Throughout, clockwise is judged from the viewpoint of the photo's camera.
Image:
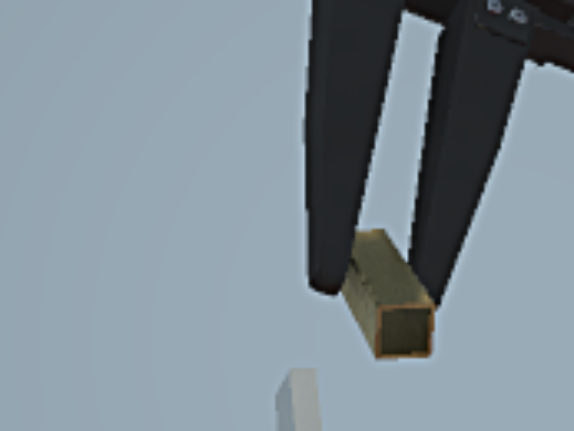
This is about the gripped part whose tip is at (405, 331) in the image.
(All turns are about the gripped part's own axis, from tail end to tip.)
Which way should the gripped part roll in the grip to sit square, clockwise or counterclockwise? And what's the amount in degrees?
18° clockwise
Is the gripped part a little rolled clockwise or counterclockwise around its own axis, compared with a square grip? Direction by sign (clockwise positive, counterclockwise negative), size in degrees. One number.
-18
